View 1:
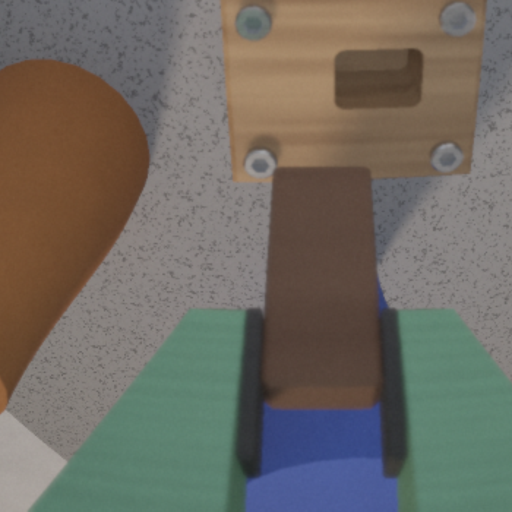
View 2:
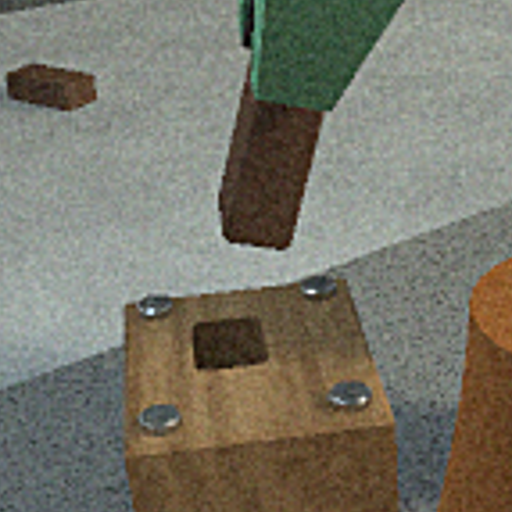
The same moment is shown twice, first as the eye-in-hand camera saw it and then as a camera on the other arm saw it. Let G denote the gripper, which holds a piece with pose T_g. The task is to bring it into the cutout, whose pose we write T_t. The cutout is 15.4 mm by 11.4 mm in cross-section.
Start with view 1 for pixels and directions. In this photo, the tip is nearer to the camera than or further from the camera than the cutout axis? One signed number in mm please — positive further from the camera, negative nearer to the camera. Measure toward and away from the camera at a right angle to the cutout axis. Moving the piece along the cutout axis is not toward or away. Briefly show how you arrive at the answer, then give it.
View 1: tip at (321, 184), cutout at (378, 79)
View 2: tip at (252, 227), cutout at (228, 342)
Let g be the gap along the axis, d the offset away from view 1's camera, and s the offset to the right in view 1
s ≈ -11.3 mm
In view 1 it looks 12.5 mm out along the axis: 0.45 g + 0.89 d + 0.1 s = 12.5
In view 2 it looks 15.6 mm out along the axis: 0.87 g + 0.08 d + 0.49 s = 15.6
Solving: g = 24.0 mm, d = 3.2 mm
Answer: +3.2

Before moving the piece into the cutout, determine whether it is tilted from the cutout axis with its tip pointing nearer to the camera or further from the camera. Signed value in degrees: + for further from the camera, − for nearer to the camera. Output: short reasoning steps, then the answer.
Tip at (321, 184)
30 mm back along its center line: (321, 379)
If it were straight, that would be at (332, 339)
The difference has a component of 47.4 px further from the camera
At about 5.65 px/mm, that's 47.4 / 5.65 = 8.4 mm
Its tail end leans asin(8.4 / 30) = 16° that way, so its tip points nearer to the camera
Answer: -16

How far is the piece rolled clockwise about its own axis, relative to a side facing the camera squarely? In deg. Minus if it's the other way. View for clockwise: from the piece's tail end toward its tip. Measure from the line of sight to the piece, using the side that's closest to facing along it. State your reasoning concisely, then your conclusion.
Across its tip, its midline runs from (281, 183) to (362, 183)
Square to the camera, that would run from (281, 183) to (362, 183)
So it's rolled about 0°
Answer: 0

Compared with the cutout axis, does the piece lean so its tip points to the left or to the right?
right

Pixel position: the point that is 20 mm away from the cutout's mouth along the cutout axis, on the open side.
(394, 138)

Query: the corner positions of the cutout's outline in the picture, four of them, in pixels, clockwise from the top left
(334, 50), (424, 48), (420, 107), (334, 109)

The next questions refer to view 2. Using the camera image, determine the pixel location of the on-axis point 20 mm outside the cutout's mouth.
(215, 226)

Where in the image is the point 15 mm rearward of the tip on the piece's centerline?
(275, 129)

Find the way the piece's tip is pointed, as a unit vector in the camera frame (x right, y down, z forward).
[-0.25, 0.87, 0.43]

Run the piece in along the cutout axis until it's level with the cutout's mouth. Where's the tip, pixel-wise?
(266, 374)

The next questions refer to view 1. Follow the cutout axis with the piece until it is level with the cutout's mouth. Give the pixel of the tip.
(316, 105)

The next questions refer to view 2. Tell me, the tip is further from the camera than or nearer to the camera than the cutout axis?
nearer

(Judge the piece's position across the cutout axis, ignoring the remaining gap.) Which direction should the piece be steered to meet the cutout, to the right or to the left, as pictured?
It should be steered to the left.

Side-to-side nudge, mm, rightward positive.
-5.2 mm
